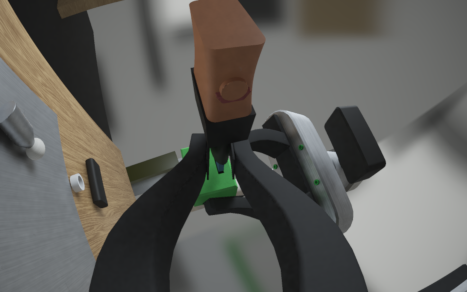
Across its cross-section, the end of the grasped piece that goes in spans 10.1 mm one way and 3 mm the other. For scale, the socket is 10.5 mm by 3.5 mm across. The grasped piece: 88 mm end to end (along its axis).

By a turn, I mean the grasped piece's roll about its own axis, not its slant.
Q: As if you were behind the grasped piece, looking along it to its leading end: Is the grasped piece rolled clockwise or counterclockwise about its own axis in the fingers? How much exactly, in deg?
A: Counterclockwise, 14°

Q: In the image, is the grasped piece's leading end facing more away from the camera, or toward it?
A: Away
